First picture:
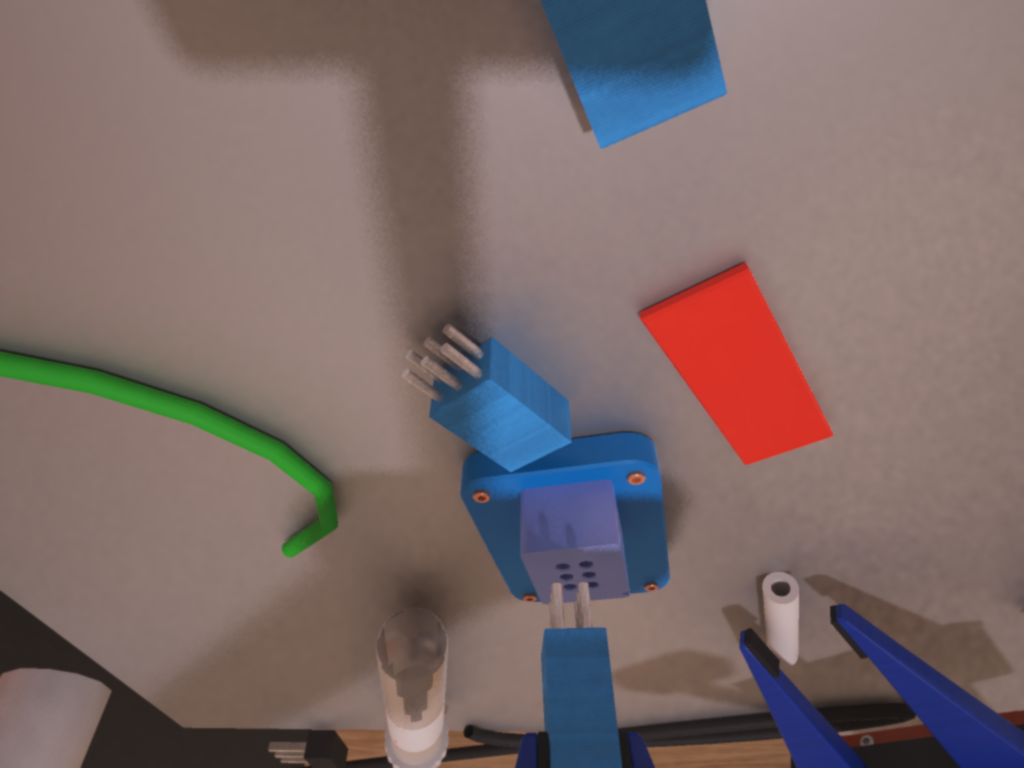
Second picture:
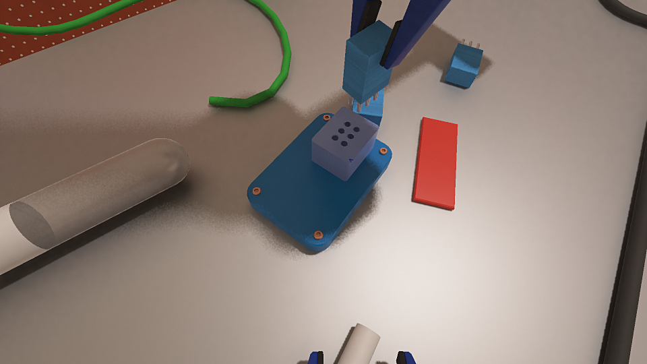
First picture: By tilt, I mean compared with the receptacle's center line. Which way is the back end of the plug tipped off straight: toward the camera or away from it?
The back end is tipped away from the camera.
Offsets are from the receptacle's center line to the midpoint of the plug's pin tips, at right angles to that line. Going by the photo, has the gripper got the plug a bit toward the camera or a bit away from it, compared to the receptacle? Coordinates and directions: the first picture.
A bit toward the camera, 12.6 mm.
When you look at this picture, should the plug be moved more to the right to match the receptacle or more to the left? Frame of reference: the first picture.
right
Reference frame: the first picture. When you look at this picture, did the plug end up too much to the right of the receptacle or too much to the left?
left
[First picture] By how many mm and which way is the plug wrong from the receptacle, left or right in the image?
2.3 mm left
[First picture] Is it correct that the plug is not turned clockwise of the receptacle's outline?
No
